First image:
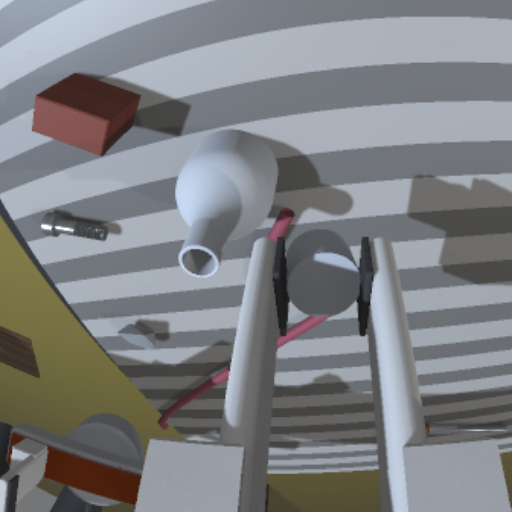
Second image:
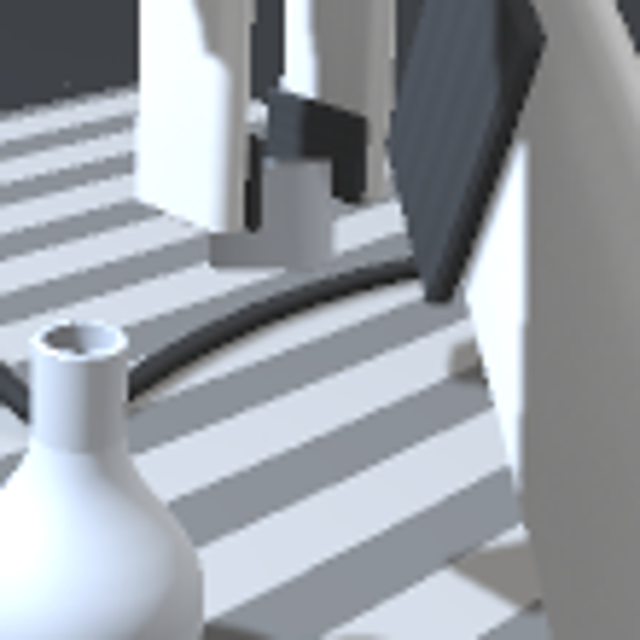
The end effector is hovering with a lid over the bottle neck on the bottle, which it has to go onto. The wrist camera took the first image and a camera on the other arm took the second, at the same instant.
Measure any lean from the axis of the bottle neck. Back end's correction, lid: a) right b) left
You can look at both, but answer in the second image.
a
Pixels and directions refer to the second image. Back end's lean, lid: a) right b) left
b
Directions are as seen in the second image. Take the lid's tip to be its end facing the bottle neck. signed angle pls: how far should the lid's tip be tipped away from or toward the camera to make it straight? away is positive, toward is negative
+14°
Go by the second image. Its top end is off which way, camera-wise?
Away from the camera.
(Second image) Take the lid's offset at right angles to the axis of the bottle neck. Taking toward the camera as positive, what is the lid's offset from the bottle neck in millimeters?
-26 mm
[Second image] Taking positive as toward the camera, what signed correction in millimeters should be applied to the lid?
+26 mm
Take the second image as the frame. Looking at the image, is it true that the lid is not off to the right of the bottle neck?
No
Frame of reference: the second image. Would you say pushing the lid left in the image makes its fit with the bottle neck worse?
No
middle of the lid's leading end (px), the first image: x=318, y=259
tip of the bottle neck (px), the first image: x=198, y=262
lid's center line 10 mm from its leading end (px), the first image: x=322, y=275
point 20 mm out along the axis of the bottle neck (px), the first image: x=183, y=309
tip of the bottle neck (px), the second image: x=80, y=338
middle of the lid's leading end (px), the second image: x=271, y=265
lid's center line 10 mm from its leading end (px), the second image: x=270, y=201
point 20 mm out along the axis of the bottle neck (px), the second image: x=83, y=205
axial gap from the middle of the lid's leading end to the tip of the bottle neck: 3 mm
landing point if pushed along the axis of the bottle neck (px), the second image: x=270, y=280
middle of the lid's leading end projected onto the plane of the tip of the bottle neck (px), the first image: x=318, y=253
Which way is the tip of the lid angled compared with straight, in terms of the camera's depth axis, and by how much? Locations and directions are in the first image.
Away from the camera, 15°
